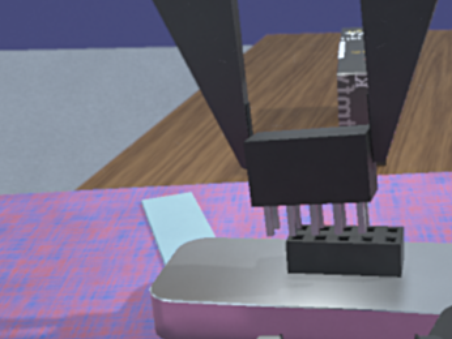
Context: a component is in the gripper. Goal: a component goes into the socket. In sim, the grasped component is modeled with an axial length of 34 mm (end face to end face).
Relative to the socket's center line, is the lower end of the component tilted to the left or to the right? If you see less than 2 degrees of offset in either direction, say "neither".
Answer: Right

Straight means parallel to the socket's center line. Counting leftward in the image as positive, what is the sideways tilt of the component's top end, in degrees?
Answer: 3°

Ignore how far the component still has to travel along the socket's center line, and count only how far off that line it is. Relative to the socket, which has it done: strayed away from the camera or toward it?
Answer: toward

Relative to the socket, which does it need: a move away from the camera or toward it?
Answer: away

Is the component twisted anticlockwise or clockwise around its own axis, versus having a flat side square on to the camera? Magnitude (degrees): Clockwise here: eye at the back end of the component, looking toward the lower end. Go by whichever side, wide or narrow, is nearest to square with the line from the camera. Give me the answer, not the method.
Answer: Clockwise, 13 degrees

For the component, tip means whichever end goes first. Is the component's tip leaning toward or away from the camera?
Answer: It's leaning toward the camera.
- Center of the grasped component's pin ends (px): (318, 230)
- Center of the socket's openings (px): (344, 233)
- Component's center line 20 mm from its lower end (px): (312, 174)
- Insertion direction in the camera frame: [0.08, 0.92, 0.37]
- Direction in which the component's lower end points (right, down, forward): [0.12, 0.96, 0.24]
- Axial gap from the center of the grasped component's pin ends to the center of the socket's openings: 3.1 mm
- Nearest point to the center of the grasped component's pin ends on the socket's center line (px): (344, 225)
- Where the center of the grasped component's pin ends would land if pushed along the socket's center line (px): (318, 238)
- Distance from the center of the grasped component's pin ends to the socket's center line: 9.7 mm
